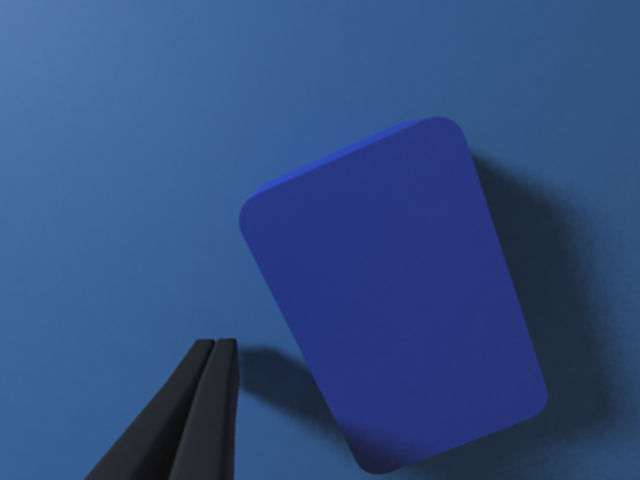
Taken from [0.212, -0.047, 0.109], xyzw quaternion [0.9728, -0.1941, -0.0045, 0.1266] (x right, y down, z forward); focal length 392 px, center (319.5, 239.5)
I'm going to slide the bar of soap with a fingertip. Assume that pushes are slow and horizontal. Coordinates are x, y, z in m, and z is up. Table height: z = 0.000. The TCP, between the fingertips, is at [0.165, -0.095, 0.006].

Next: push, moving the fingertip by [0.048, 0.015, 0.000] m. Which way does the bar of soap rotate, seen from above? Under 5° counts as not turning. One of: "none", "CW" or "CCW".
CW

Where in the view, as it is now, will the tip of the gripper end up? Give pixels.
[354, 254]
